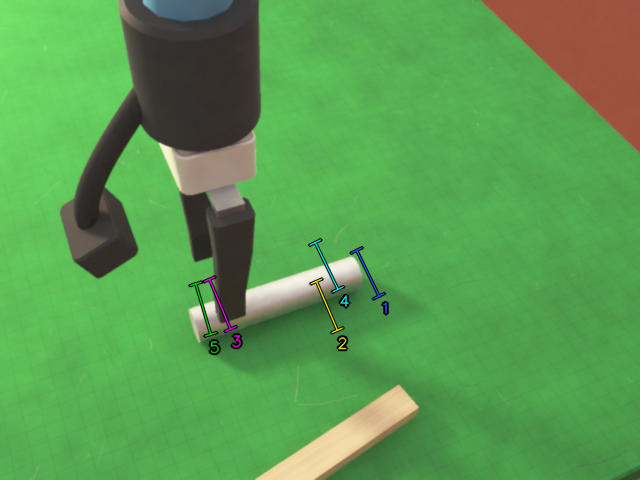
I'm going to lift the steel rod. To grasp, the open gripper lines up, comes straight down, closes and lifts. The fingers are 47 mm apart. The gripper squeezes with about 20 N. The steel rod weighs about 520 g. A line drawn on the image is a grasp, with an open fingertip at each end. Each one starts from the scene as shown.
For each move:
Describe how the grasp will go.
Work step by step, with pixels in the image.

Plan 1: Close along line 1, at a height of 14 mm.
Open fingertips: (356, 250) and (379, 296)
Way in: clear.
The fingers overlap it by 11 mm from their tips.
They meet a corner or a slope.
That's too steep for friction to hold.
Answer: It slips out as the fingers close.

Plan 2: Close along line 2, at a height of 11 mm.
Open fingertips: (316, 281) and (337, 330)
Way in: a finger hits the steel rod at (328, 267).
Answer: A finger hits the steel rod on the way in.
